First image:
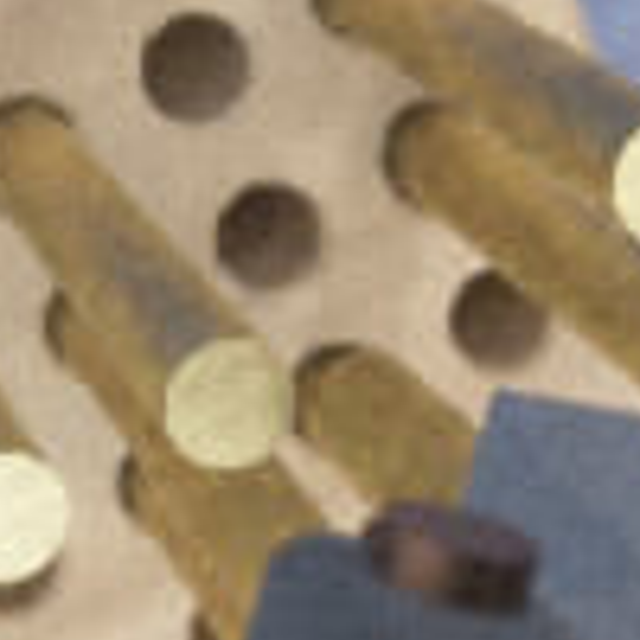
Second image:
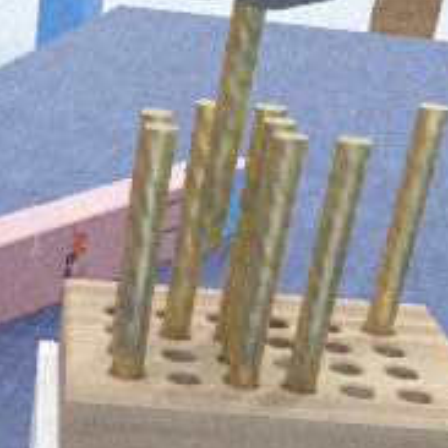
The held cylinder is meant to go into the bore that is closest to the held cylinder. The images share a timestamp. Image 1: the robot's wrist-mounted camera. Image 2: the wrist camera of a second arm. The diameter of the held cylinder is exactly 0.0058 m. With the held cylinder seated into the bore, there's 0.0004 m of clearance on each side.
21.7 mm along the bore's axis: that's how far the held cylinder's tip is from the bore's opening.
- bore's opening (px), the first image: (271,238)
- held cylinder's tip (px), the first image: (366,403)
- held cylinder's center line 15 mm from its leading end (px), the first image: (448,483)
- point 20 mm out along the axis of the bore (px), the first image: (373,338)
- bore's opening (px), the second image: (179,354)
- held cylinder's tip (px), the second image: (205,244)
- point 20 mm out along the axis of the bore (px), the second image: (195,256)
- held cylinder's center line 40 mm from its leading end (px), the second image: (247,21)
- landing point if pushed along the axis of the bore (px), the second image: (188,350)
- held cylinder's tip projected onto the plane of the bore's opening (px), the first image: (257,288)
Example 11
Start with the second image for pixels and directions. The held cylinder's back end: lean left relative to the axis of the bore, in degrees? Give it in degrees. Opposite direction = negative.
-0.9
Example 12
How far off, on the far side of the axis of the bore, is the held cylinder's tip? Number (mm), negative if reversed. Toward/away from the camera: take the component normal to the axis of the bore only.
2.7
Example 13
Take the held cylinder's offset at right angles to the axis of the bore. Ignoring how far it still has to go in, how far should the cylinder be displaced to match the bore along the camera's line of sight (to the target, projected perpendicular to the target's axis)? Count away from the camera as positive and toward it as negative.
-2.7 mm
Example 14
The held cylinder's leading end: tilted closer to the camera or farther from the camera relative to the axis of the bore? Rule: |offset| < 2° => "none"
farther
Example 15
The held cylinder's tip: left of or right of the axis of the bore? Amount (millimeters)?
right, 1.5 mm
